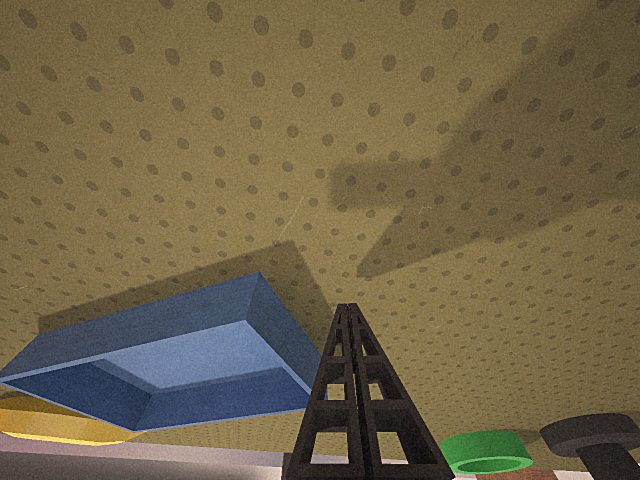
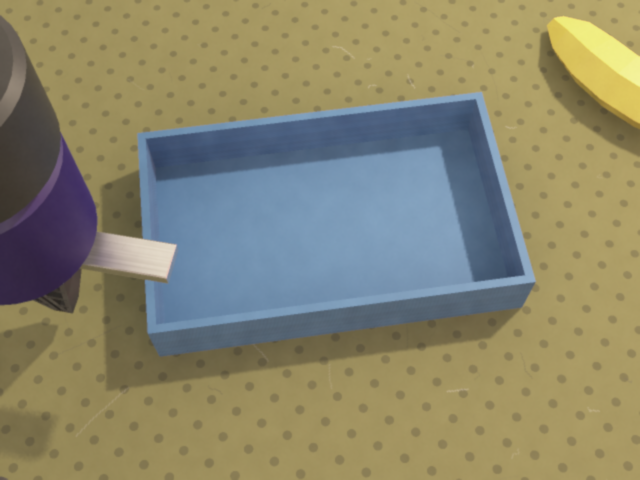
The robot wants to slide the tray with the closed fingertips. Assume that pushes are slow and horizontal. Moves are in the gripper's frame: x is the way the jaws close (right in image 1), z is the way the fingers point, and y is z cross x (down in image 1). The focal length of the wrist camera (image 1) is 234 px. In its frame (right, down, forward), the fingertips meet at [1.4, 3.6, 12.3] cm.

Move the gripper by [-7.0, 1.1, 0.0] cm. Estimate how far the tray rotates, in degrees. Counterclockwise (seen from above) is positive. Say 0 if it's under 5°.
10
